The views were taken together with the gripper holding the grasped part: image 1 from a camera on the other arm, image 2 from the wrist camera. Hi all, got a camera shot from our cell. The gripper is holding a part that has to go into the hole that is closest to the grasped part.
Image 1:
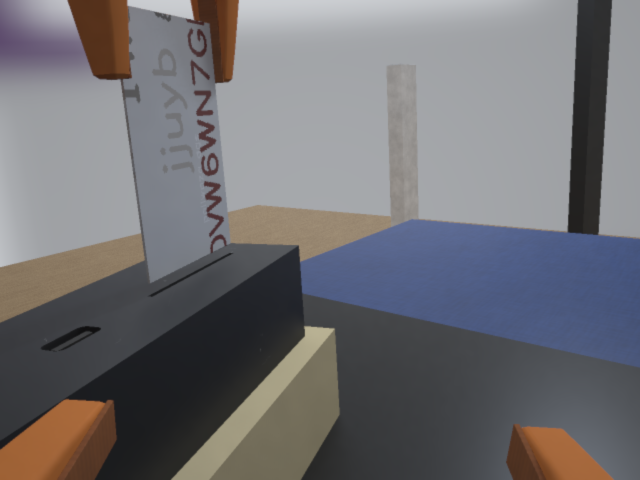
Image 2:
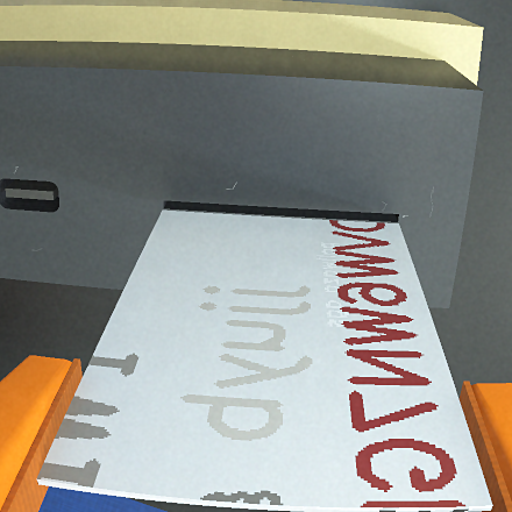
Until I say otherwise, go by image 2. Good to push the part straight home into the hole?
Yes. It's lined up and straight, so guide it straight in.
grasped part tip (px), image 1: x=194, y=261
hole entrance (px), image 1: x=195, y=272
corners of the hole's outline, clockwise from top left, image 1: x=147, y=296, x=228, y=253, x=233, y=253, x=152, y=296
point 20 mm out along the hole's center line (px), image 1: x=189, y=219
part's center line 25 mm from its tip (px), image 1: x=186, y=194
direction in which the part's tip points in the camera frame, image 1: [0.06, 0.97, 0.23]
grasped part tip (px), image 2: x=280, y=218
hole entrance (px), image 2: x=281, y=211
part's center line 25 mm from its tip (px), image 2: x=277, y=269
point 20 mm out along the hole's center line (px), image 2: x=278, y=248
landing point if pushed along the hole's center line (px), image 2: x=281, y=211
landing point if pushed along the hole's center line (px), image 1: x=195, y=272

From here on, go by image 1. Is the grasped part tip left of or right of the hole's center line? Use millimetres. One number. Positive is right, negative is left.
0.0
